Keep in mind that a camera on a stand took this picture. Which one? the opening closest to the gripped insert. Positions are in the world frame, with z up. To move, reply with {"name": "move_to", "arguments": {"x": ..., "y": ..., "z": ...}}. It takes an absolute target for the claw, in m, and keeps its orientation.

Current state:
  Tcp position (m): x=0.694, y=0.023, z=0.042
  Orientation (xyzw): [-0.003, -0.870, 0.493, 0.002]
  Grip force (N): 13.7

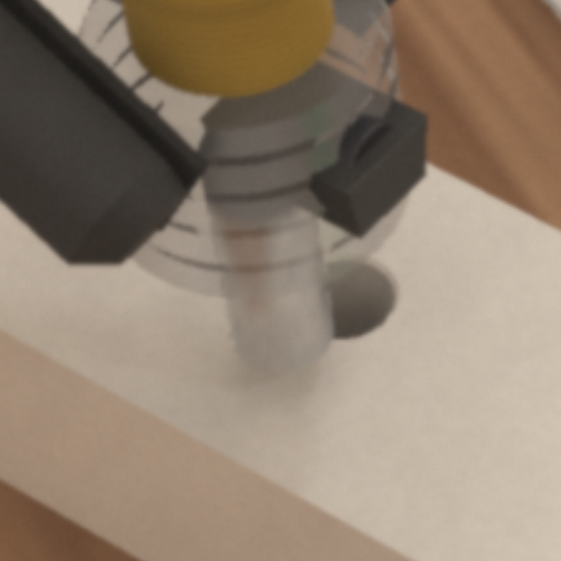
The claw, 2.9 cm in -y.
{"name": "move_to", "arguments": {"x": 0.694, "y": -0.006, "z": 0.042}}
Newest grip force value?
13.7 N
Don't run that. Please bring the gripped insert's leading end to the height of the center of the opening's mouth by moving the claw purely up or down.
{"name": "move_to", "arguments": {"x": 0.694, "y": 0.023, "z": 0.040}}
